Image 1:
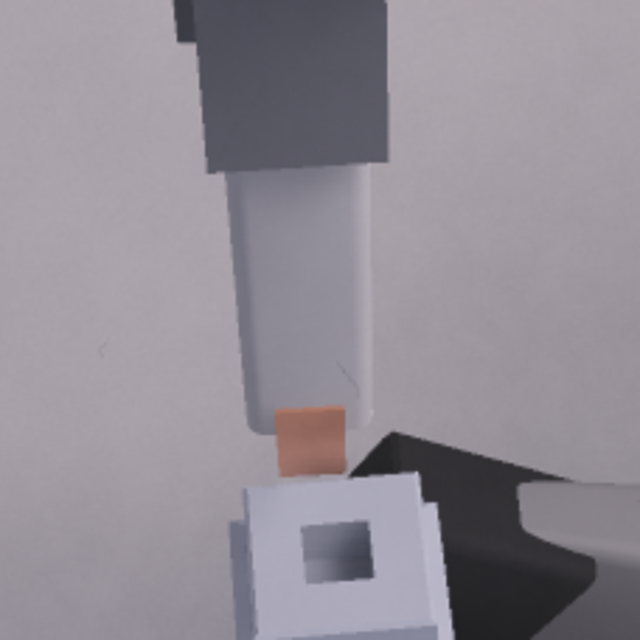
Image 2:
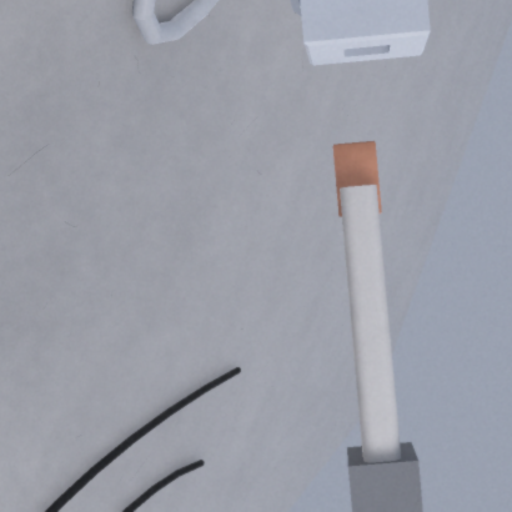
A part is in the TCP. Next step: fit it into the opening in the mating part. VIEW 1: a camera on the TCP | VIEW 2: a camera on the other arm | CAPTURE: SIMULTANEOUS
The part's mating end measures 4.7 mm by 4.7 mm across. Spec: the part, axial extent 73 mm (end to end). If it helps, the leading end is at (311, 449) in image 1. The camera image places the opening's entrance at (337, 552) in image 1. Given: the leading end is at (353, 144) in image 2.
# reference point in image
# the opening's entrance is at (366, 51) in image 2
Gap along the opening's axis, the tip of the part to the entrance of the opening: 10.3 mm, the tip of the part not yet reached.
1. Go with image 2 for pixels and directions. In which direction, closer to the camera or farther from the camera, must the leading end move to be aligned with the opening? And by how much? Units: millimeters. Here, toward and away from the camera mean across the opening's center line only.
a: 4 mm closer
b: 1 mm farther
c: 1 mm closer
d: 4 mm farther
c
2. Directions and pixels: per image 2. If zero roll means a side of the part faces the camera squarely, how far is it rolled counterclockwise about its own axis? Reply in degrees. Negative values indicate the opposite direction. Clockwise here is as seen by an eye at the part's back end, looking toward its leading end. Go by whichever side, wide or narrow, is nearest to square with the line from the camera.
-1
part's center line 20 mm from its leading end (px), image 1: (302, 272)
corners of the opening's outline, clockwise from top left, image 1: (300, 526), (368, 520), (374, 578), (305, 584)
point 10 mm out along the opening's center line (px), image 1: (332, 478)
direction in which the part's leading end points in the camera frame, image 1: [0.06, 0.55, 0.83]
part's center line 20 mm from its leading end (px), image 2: (369, 322)
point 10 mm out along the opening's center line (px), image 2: (374, 139)
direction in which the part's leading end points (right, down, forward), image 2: [-0.08, -0.99, 0.10]
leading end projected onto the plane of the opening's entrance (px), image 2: (345, 55)
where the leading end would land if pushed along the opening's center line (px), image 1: (317, 526)
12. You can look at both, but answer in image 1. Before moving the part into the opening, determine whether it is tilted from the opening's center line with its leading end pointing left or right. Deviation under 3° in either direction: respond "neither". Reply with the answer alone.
neither
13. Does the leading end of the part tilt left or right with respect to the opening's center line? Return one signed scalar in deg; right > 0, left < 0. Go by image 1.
-1
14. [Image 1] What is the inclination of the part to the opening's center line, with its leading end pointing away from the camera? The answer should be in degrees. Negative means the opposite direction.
0
